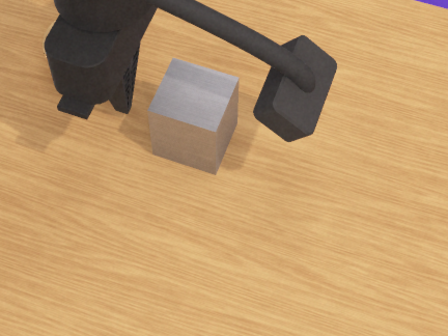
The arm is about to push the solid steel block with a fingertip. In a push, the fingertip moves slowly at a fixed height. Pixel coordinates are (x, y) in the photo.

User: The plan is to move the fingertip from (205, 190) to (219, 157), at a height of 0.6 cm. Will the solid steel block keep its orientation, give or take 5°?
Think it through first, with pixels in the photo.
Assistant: In the photo, it goes mostly up.
The center of mass is at (194, 117). Projected to the push's height, it's at (195, 134).
The push's line passes right of the center of mass.
Pushing up, right of the center of mass, turns it counterclockwise.
Answer: No
